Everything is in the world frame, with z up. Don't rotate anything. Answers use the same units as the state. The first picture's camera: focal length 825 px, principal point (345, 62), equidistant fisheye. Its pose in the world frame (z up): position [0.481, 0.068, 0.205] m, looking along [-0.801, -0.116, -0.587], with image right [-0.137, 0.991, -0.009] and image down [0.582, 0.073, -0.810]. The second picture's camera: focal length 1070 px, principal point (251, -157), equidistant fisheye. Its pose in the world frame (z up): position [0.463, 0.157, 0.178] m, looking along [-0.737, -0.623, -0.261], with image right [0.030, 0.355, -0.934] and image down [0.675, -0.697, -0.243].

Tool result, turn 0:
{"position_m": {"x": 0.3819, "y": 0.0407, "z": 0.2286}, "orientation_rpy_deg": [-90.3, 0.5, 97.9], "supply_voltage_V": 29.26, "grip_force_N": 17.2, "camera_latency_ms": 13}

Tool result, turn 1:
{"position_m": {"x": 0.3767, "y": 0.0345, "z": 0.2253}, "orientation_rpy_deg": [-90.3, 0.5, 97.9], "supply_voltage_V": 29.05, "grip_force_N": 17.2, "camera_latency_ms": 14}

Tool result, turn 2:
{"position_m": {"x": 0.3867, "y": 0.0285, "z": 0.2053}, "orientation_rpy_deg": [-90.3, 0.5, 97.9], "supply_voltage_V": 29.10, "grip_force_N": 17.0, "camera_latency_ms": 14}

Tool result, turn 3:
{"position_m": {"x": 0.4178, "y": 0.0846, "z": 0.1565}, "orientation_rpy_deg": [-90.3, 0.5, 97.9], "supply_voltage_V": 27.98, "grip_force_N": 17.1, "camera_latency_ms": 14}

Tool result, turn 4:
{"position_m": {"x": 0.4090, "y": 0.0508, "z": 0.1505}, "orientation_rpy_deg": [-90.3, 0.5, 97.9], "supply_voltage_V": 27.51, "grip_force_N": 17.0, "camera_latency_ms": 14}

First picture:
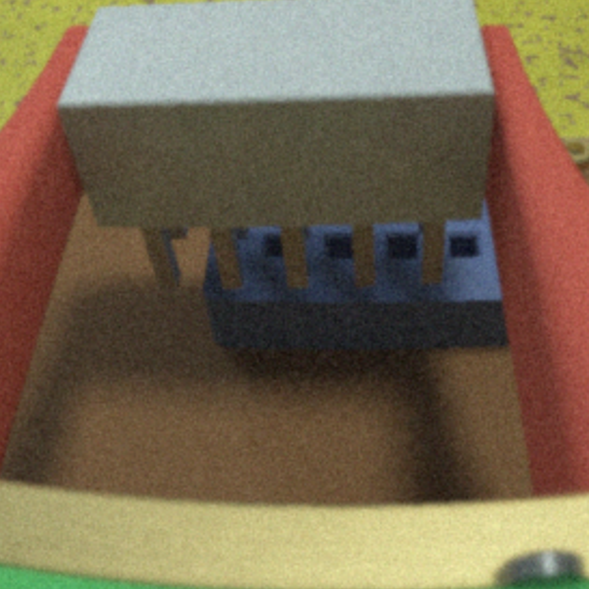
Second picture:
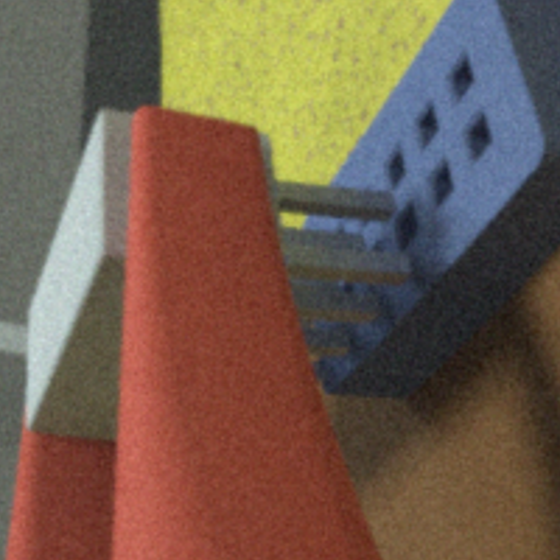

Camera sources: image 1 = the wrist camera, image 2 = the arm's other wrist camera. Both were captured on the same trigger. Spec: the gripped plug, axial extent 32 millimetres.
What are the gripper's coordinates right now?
{"x": 0.4090, "y": 0.0508, "z": 0.1505}
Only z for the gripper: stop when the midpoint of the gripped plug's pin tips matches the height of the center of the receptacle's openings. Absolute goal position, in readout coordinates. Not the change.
{"x": 0.4090, "y": 0.0508, "z": 0.1478}
